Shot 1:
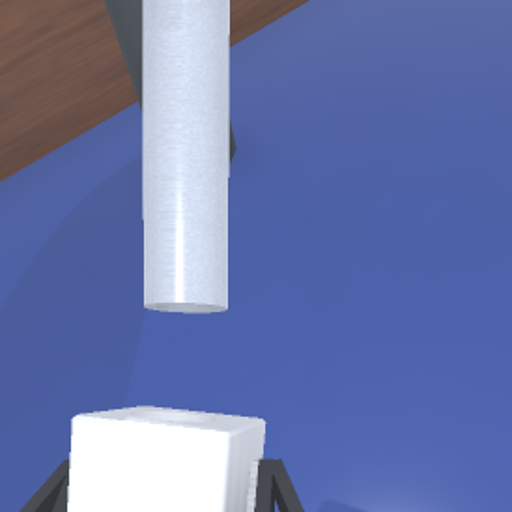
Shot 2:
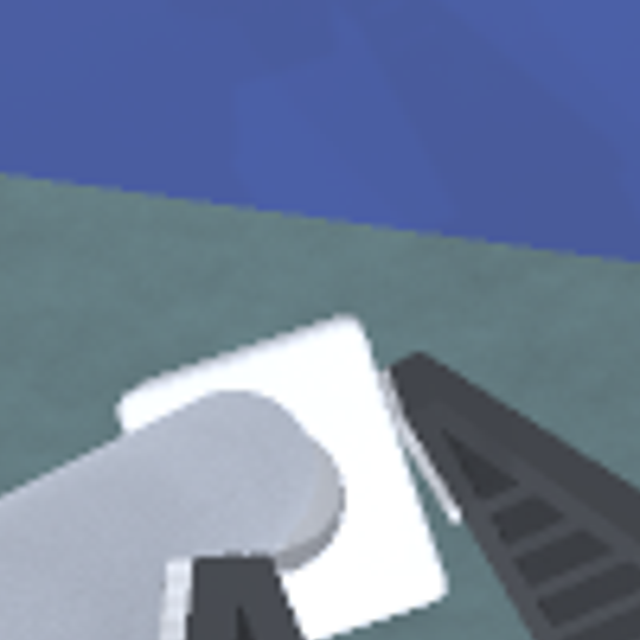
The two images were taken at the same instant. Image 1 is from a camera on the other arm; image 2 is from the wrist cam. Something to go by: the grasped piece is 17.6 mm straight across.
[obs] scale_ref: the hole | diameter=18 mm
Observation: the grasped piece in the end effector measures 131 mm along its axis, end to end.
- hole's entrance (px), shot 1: x=172, y=416
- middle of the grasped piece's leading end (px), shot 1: x=186, y=308
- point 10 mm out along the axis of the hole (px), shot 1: x=176, y=367
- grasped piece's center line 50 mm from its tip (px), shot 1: x=186, y=63
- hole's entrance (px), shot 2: x=268, y=499
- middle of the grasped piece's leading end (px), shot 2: x=234, y=471
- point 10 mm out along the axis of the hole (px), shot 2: x=265, y=509
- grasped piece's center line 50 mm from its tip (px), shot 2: x=155, y=537
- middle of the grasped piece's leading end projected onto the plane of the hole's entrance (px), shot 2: x=243, y=452
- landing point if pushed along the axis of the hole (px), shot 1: x=178, y=413

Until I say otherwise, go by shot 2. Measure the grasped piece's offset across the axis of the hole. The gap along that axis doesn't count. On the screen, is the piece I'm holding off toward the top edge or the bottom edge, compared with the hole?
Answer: top

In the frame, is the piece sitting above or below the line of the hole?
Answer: Above

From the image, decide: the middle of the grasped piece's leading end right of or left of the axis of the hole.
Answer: left

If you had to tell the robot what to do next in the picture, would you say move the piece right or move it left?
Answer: I'd say move it right.

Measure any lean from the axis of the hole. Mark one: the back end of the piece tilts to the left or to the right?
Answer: left

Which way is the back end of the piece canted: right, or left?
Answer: It's canted left.
